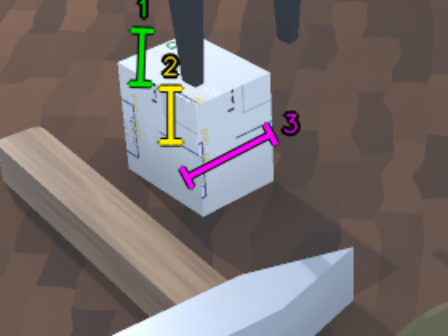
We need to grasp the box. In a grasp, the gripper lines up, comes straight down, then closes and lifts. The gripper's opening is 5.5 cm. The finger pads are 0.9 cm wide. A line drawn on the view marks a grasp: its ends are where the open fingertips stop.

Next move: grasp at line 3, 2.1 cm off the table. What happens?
It's held firmly, and lifts cleanly.
